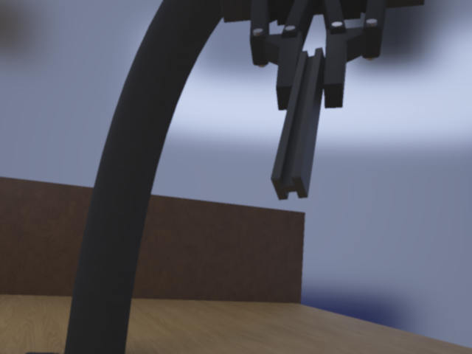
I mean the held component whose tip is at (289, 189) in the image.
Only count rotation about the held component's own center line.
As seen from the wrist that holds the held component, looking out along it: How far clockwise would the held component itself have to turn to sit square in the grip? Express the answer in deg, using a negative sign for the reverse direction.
-10
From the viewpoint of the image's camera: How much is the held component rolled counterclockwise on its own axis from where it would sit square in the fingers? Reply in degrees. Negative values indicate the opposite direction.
10
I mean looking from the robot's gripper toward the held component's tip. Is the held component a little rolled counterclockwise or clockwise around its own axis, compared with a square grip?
Clockwise
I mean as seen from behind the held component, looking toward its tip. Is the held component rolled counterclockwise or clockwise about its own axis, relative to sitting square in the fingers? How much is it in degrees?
Clockwise, 10 degrees
